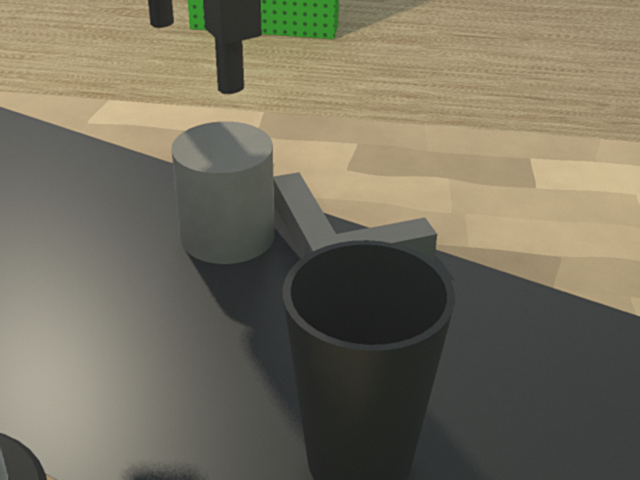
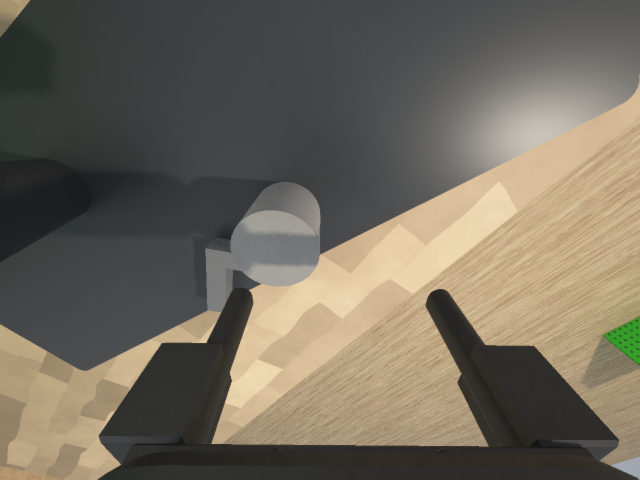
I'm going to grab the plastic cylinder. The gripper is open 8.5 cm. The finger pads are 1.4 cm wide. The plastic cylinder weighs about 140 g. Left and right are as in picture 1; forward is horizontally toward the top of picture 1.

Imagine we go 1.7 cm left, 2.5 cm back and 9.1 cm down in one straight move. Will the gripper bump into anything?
Yes.
